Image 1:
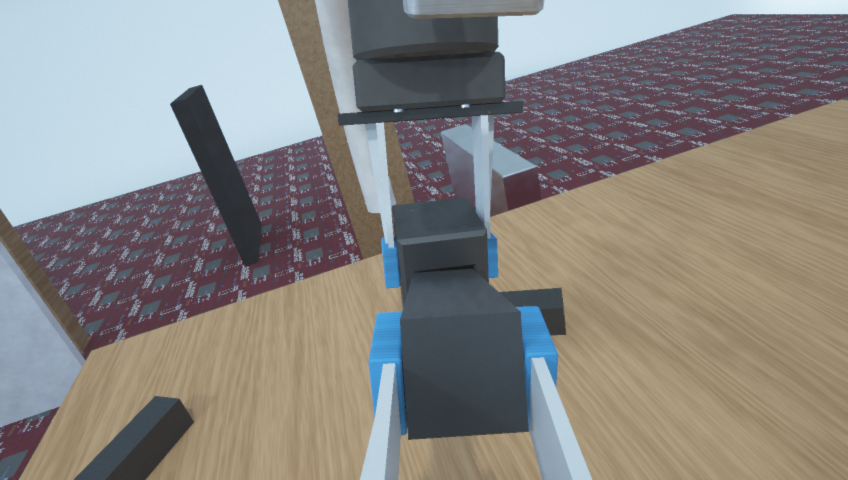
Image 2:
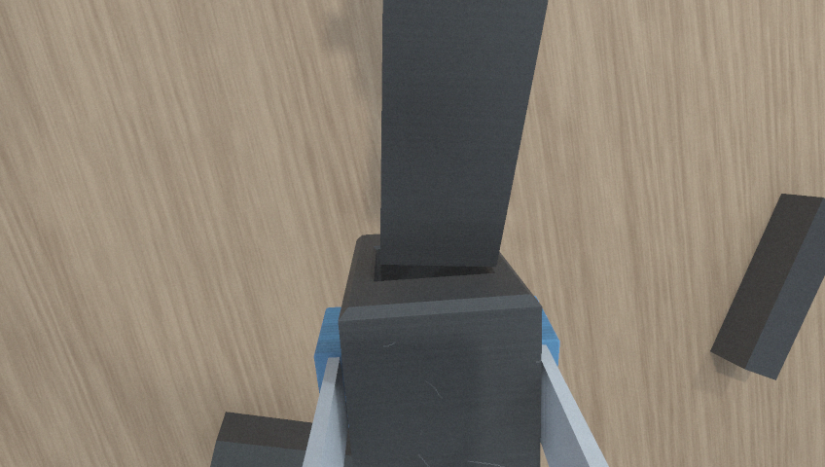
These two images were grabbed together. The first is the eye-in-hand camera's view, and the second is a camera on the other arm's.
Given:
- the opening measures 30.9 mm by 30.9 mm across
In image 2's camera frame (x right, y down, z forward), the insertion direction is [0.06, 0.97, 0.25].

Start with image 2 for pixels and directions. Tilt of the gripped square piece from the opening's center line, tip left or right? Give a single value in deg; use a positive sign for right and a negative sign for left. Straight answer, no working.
-6

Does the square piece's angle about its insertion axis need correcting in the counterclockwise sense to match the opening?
Yes.

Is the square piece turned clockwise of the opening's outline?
Yes.

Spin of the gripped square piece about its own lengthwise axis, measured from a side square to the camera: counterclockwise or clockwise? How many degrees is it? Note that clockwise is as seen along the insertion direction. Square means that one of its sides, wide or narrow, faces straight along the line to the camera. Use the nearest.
counterclockwise, 7 deg

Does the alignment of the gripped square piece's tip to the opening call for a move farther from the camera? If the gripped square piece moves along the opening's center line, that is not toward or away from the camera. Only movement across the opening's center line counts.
yes

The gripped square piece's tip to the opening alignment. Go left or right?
left

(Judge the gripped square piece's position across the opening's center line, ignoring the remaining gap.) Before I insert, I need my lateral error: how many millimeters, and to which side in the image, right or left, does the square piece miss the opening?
2.5 mm, right

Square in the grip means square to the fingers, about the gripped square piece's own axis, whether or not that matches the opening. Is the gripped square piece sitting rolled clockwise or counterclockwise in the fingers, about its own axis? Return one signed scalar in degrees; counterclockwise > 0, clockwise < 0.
+1

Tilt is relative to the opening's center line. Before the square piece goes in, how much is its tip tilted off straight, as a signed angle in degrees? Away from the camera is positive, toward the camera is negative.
+21°

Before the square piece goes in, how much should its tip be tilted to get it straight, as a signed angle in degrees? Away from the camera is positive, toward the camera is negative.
-21°
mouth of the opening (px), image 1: [447, 295]
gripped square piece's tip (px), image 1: [445, 300]
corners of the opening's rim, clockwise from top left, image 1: [415, 272], [474, 265], [477, 316], [420, 324]
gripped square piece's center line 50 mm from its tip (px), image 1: [449, 318]
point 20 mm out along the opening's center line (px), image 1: [453, 315]
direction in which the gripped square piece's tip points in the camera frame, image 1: [0.00, -0.01, 1.00]
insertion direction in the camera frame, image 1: [-0.11, -0.37, 0.92]
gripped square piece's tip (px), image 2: [435, 231]
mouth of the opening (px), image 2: [427, 258]
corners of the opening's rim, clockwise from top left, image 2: [375, 246], [471, 240], [491, 272], [373, 280]
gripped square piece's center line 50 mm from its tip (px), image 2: [451, 49]
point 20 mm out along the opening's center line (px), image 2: [424, 190]
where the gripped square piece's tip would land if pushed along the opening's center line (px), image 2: [436, 259]
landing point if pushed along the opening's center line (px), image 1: [442, 292]

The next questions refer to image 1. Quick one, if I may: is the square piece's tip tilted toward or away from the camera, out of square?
Away

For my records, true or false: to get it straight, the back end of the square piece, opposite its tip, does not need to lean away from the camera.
False
